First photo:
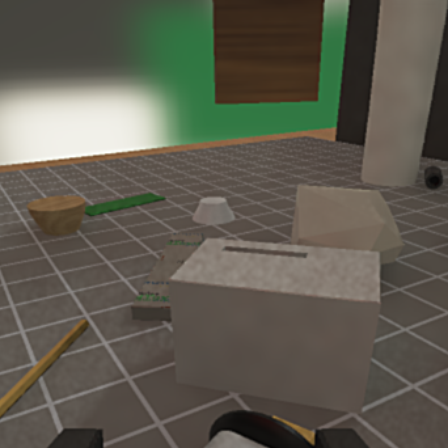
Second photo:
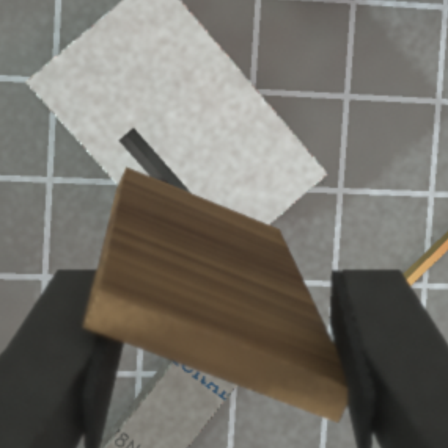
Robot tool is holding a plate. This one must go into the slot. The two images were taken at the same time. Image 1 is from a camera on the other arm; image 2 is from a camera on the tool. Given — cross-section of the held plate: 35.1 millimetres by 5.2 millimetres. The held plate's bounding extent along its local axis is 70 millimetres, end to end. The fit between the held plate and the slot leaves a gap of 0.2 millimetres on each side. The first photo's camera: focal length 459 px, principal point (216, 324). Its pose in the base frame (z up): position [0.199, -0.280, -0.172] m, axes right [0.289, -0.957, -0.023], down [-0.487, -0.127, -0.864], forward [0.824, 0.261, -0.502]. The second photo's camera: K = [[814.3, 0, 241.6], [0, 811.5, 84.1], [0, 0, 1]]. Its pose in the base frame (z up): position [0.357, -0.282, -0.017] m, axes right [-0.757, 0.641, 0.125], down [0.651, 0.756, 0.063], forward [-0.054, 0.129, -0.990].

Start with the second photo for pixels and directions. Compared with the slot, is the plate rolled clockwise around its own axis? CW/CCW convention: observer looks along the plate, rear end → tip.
No

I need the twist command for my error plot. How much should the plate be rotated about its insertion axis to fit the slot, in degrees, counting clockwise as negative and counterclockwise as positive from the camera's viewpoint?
-26°

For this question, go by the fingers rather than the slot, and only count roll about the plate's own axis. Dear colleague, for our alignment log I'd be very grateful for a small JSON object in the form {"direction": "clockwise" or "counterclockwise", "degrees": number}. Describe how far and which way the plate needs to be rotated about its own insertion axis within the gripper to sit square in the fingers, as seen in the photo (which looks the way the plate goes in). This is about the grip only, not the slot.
{"direction": "counterclockwise", "degrees": 24}

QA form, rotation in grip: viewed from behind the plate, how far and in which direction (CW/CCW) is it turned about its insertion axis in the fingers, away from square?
24° CW

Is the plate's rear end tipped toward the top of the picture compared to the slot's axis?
No

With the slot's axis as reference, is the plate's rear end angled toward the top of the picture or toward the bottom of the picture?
Down

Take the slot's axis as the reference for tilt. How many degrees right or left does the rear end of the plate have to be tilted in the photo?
2° right.

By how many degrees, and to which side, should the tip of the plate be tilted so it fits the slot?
2° to the left

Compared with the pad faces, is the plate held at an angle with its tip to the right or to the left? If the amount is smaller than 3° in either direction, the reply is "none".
Left

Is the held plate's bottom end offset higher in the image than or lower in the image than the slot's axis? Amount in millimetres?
Higher, 4.4 mm

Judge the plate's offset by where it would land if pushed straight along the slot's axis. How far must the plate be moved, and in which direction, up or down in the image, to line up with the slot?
4.4 mm down

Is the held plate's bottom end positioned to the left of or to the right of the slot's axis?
Right

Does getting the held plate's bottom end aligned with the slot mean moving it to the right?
No

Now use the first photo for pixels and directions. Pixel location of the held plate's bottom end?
(266, 102)

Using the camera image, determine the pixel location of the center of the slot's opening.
(264, 251)

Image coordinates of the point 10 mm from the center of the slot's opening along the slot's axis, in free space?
(264, 228)

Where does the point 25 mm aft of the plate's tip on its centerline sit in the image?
(268, 16)

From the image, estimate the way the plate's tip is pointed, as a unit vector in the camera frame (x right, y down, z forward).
[0.03, 0.89, 0.45]

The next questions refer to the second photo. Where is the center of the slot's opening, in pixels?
(167, 181)

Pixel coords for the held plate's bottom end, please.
(198, 209)

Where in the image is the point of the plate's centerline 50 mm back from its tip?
(212, 298)

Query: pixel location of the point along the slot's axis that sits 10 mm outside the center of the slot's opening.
(169, 188)

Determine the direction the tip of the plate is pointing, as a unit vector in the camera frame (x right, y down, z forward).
[-0.09, -0.12, 0.99]

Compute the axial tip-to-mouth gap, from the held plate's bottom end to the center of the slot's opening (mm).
56.8 mm

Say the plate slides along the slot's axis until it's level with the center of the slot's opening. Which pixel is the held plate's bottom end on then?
(184, 165)

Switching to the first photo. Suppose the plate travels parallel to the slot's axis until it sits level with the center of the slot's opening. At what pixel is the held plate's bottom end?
(262, 257)

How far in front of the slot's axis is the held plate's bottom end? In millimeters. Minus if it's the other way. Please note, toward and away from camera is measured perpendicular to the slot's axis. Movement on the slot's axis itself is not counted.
6.3
